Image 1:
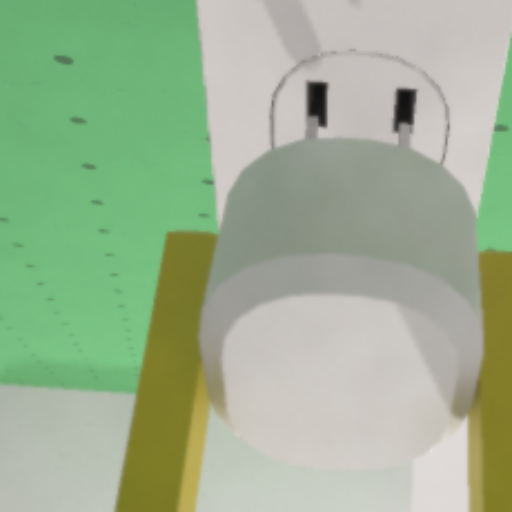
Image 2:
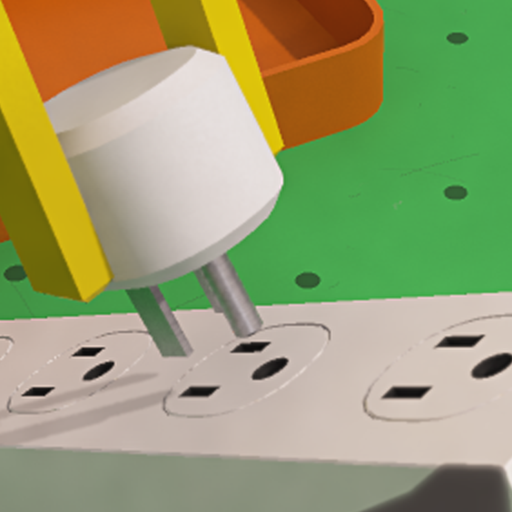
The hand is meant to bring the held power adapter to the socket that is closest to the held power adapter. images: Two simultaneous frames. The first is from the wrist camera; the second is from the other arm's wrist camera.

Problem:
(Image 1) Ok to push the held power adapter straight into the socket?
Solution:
Yes. It's lined up and straight, so guide it straight in.

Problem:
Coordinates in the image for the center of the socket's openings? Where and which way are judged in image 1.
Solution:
x=359, y=136

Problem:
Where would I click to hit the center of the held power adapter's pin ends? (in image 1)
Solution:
x=356, y=166

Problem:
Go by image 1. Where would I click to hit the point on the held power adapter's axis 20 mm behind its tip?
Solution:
x=349, y=263

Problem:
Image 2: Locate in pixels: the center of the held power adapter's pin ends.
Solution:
x=226, y=332

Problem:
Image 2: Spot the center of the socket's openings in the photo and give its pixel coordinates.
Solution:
x=245, y=369

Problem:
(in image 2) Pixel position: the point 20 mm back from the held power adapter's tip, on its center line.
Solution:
x=166, y=221

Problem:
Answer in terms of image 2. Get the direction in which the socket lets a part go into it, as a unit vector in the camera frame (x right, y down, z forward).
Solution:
[0.41, 0.81, 0.41]

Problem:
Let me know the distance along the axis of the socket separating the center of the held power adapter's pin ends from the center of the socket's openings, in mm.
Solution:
6.9

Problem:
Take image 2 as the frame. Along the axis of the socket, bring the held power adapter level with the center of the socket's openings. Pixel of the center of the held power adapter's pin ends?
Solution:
x=245, y=369

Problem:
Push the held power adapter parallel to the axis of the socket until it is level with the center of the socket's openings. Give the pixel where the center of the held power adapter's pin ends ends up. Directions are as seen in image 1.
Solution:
x=358, y=137
